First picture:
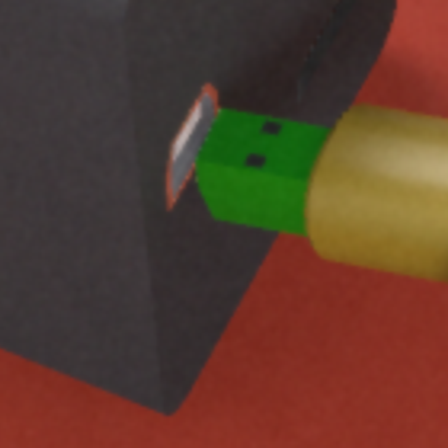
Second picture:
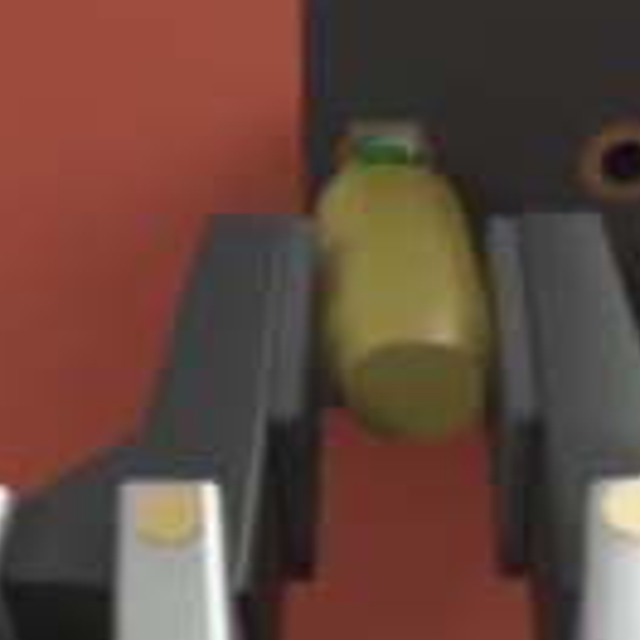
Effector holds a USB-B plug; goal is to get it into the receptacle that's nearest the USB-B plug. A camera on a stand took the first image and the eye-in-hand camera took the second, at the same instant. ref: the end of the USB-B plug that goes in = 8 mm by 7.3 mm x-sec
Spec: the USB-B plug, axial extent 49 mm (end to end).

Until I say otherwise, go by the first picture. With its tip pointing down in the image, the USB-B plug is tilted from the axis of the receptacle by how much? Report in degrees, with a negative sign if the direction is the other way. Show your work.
Tip at (217, 157)
20 mm back along its center line: (422, 196)
If it were straight, that would be at (425, 239)
The difference has a component of 38.8 px up in the image
At about 11.64 px/mm, that's 38.8 / 11.64 = 3.3 mm
Its back end leans asin(3.3 / 20) = 9° that way, so its tip points down in the image
Answer: 9
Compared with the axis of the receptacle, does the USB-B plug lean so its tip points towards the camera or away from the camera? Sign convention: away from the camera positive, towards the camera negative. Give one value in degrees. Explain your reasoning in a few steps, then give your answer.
If it were straight, the USB-B plug would be seen about 75° from end-on
It's seen about 63° from end-on
Its back end leans 75 - 63 = 12° towards the camera, so its tip points away from the camera
Answer: 12
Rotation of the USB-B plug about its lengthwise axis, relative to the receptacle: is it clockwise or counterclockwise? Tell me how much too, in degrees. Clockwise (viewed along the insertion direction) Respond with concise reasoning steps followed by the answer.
Across its tip, its midline runs from (199, 194) to (235, 120)
Matched to the receptacle, that would run from (199, 194) to (236, 121)
So it's rolled about 1° counterclockwise
Answer: counterclockwise, 1 degree
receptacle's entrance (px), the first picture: (191, 140)
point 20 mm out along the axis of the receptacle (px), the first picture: (399, 222)
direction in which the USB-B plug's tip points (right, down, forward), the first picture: [-0.93, -0.14, 0.35]
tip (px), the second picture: (383, 177)
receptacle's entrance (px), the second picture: (385, 158)
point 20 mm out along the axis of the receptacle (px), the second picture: (384, 272)
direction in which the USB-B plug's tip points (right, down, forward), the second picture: [-0.14, -0.30, 0.94]
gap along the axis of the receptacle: 2.6 mm
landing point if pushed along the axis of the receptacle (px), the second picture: (383, 163)
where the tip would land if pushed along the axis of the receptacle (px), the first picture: (190, 146)
